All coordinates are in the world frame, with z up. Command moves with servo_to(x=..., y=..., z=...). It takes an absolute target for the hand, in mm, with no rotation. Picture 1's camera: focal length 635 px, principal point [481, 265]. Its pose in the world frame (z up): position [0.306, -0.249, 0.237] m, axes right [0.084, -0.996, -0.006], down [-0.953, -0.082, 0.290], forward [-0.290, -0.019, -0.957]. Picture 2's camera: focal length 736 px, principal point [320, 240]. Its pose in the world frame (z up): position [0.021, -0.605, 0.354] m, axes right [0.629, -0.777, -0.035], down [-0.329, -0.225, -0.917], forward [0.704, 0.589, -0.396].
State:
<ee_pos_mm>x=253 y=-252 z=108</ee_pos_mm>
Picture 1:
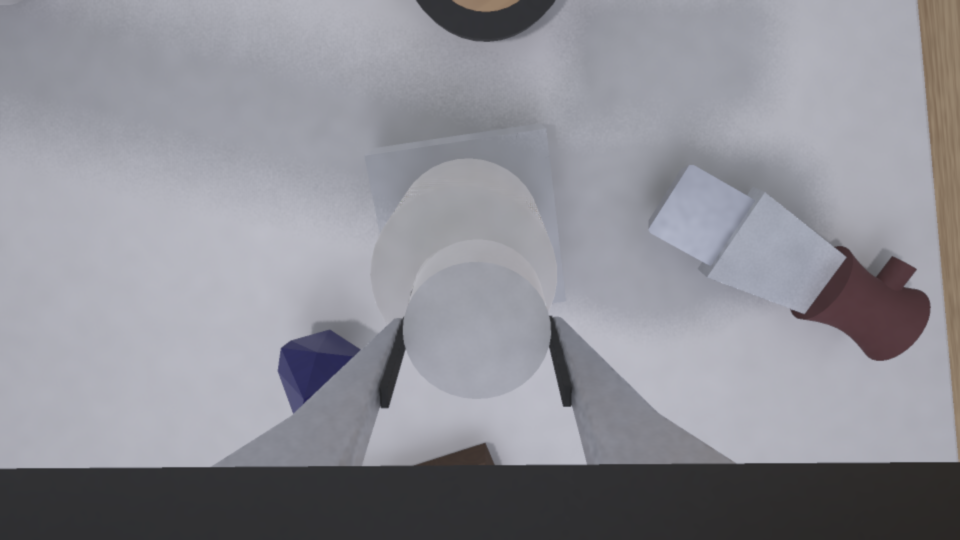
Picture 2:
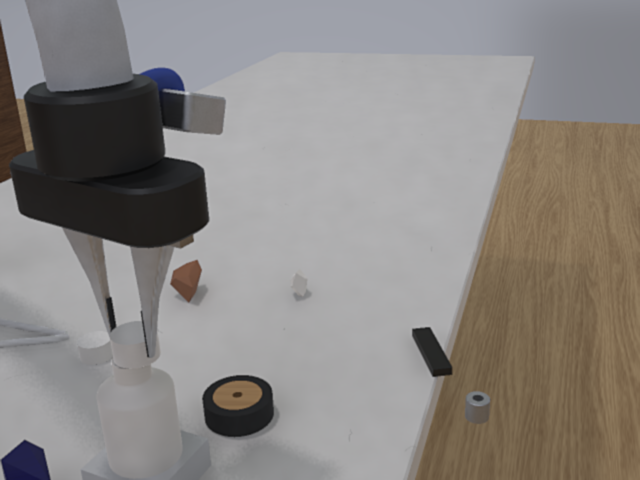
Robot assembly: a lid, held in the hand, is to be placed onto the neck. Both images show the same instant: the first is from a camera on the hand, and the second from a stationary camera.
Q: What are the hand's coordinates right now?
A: x=253 y=-252 z=108
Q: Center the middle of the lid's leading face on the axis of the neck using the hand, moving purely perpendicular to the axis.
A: servo_to(x=250, y=-248, z=108)
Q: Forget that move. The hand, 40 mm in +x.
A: servo_to(x=293, y=-252, z=108)
